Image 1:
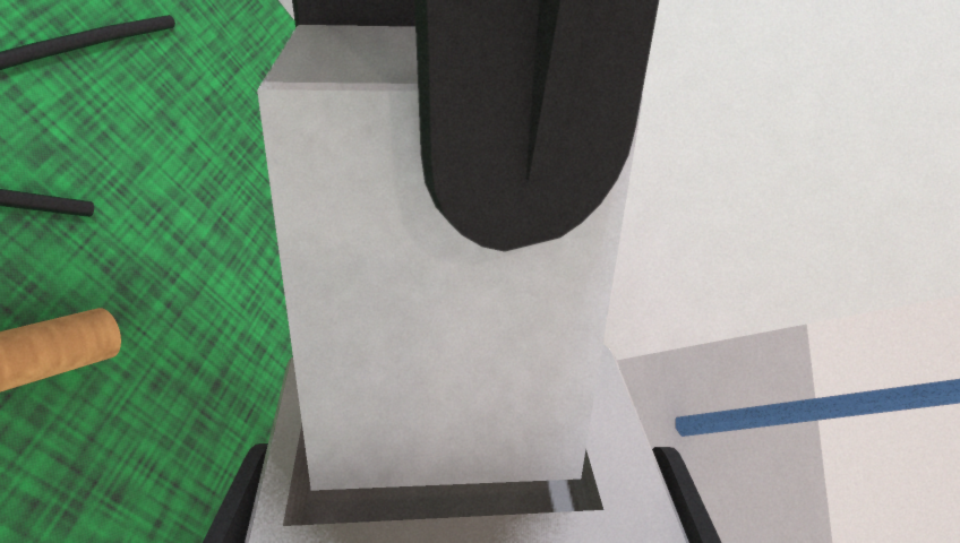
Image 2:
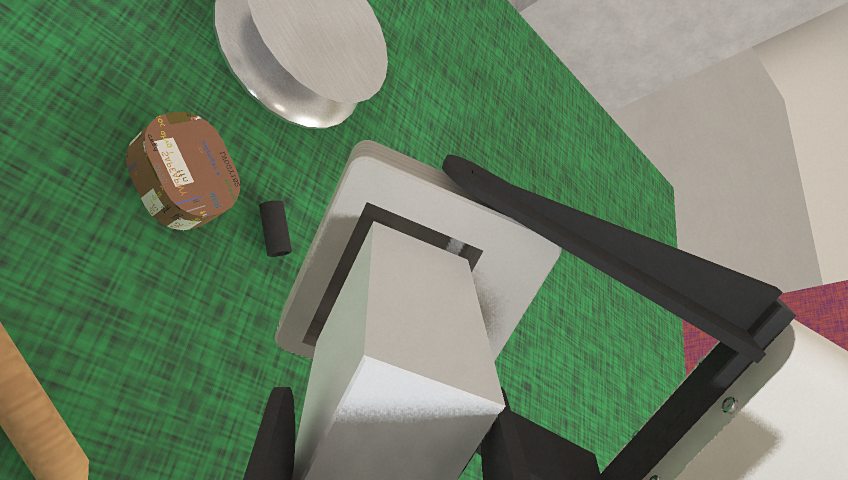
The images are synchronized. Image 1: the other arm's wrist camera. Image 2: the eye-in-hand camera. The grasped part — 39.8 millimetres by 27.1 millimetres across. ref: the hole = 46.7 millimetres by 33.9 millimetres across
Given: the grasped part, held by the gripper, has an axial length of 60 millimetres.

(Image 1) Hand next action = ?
It's lined up and straight, so slide it straight in.

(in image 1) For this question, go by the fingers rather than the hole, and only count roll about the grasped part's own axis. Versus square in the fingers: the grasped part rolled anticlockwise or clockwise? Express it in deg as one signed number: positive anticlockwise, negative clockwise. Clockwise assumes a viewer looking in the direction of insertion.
-23
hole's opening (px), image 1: (442,433)
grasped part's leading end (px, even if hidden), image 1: (444,422)
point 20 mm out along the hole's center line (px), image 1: (442,337)
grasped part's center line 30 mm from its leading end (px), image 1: (446,266)
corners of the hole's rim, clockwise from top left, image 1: (311,371), (561,363), (603,509), (282,526)
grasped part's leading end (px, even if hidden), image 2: (390,300)
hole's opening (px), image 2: (390,297)
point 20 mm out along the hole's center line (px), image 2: (389,338)
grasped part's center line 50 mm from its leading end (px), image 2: (389,427)
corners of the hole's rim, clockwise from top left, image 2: (366,201), (483,250), (410,381), (301,342)
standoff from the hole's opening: 2.3 mm
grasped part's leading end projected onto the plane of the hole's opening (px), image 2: (390,296)
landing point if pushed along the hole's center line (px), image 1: (444,432)
